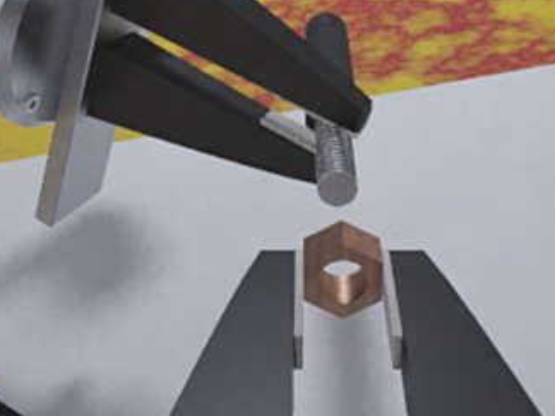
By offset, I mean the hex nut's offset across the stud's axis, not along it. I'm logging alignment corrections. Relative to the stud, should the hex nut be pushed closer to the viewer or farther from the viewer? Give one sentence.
It should be pushed closer to the viewer.
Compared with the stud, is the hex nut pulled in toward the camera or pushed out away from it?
Pushed out
